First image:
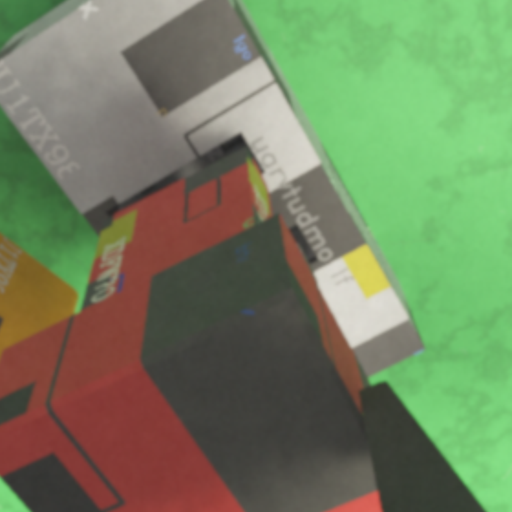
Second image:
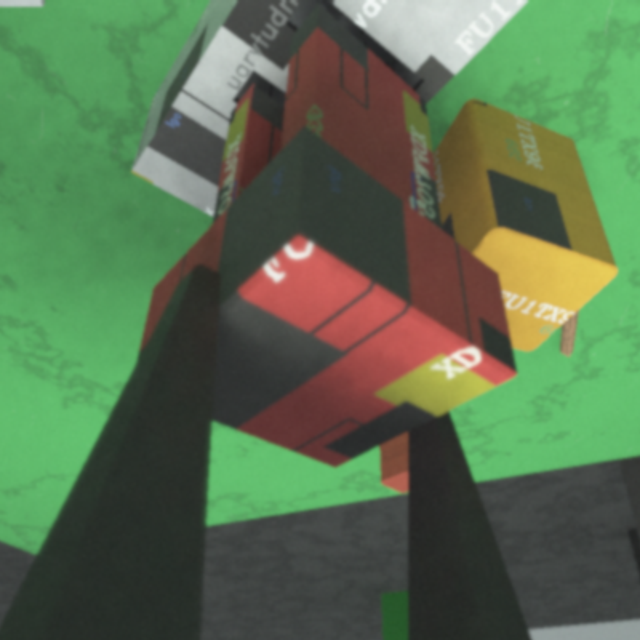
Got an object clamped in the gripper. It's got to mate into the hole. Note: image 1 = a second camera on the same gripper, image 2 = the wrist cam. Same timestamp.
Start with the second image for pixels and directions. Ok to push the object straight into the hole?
No. Twist the object 3° counterclockwise, as seen from its tail end. Then slide it straight in.
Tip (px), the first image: (213, 249)
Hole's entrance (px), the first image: (214, 236)
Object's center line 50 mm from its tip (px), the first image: (213, 355)
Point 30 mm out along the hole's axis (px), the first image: (214, 290)
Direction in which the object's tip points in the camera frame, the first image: [-0.05, -0.53, 0.85]
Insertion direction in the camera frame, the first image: [-0.05, -0.53, 0.85]
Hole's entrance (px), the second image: (327, 90)
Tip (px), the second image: (327, 106)
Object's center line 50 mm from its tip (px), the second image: (325, 231)
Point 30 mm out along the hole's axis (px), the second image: (325, 156)
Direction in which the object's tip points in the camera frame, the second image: [-0.01, -0.83, 0.56]
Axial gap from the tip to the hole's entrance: 7.6 mm
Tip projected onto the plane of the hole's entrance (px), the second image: (328, 91)
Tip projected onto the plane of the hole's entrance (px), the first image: (213, 237)
